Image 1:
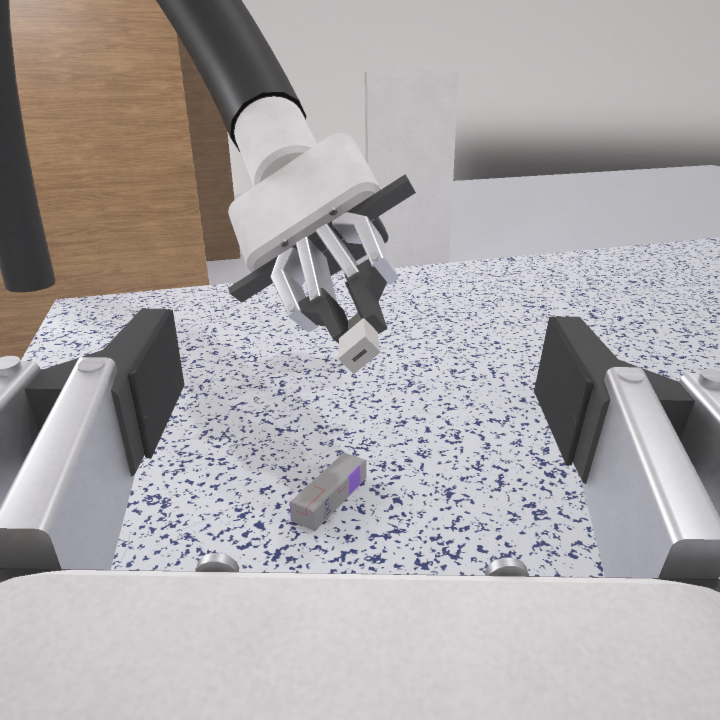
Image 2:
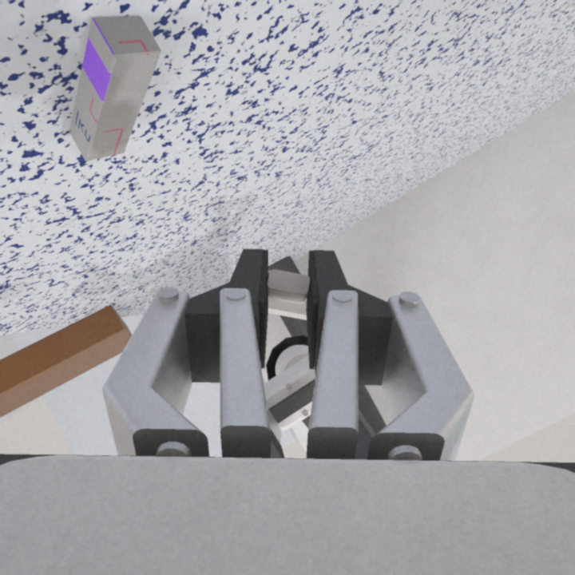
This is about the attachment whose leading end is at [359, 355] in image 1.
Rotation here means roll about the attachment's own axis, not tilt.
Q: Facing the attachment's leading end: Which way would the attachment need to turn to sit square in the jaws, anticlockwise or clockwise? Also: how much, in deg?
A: Clockwise, 10°
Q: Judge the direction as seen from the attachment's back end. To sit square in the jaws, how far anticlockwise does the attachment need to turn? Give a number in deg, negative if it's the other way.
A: 10
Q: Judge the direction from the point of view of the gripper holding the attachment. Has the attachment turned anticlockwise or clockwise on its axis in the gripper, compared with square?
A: Clockwise
